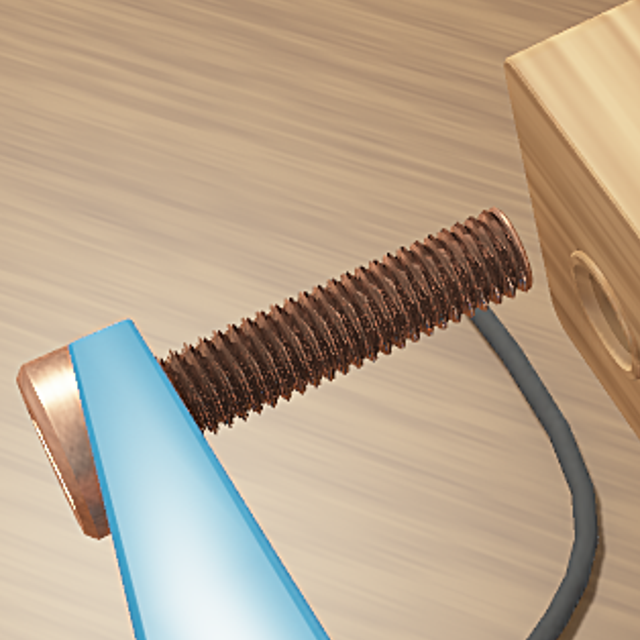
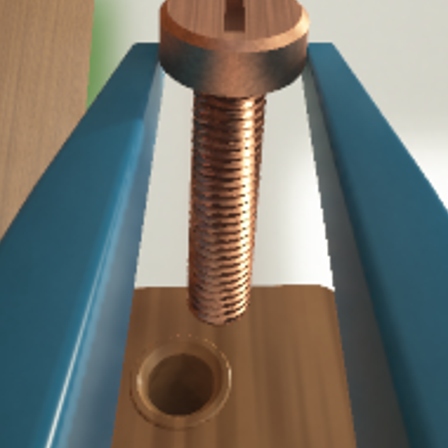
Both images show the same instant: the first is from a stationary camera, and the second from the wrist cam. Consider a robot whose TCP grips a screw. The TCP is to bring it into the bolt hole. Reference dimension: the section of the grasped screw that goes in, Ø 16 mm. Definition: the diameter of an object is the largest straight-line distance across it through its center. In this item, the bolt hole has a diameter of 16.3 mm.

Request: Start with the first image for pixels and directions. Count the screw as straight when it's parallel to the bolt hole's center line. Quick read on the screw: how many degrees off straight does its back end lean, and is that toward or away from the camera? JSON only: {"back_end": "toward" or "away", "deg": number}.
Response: {"back_end": "toward", "deg": 2}
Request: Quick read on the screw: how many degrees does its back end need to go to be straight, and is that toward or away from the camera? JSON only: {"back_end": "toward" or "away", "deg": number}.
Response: {"back_end": "away", "deg": 2}
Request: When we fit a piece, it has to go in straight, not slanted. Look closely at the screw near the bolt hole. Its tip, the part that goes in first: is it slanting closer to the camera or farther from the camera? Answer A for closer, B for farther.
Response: B
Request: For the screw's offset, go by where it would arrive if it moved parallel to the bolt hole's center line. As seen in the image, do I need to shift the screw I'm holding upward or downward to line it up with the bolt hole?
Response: downward
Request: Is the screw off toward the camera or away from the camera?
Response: away from the camera
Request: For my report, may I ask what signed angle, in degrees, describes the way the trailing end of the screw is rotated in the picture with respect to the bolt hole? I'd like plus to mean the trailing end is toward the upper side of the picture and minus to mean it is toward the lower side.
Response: +2°
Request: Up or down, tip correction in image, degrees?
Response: Up 2°
